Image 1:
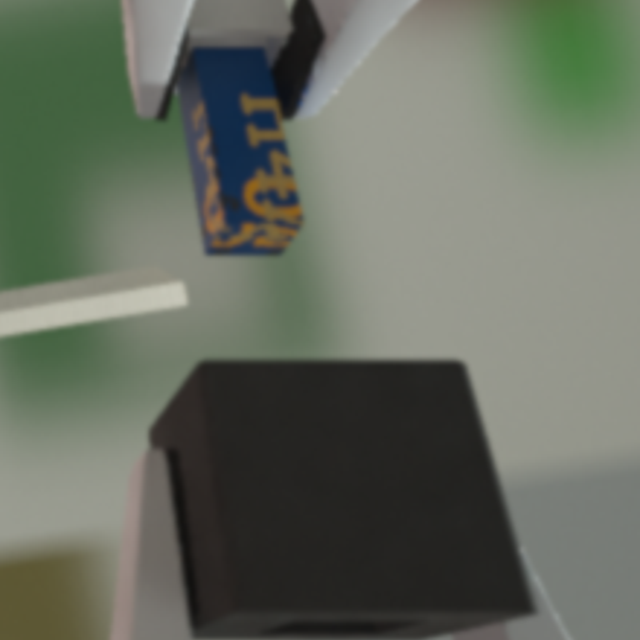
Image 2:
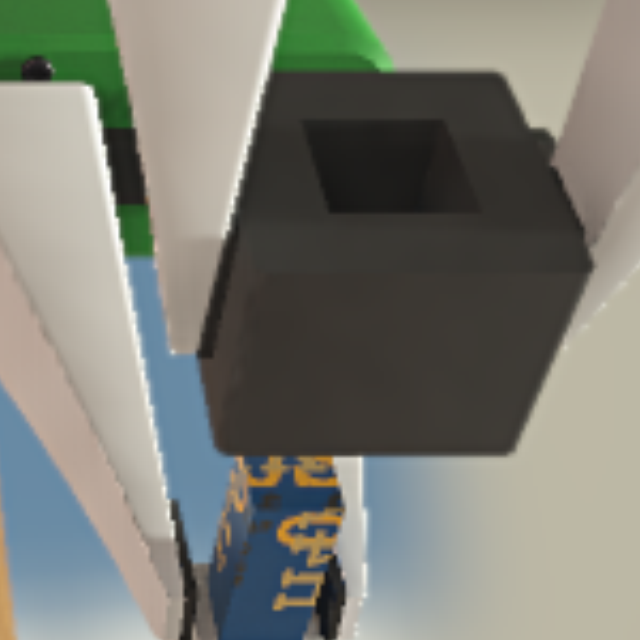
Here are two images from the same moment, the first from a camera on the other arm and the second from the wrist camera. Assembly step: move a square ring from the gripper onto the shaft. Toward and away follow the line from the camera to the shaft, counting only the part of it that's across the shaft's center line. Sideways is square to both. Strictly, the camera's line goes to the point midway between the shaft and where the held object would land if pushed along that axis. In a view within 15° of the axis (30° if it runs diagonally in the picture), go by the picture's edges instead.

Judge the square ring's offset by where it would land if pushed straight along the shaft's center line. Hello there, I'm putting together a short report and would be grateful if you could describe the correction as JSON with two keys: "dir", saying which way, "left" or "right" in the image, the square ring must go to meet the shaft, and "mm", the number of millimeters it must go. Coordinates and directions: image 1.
{"dir": "left", "mm": 0.8}
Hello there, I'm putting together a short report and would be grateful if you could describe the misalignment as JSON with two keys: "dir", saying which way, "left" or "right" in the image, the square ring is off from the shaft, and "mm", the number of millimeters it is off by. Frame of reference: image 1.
{"dir": "right", "mm": 0.8}
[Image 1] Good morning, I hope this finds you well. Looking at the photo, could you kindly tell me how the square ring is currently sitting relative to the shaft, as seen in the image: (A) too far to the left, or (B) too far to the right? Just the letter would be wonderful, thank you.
B
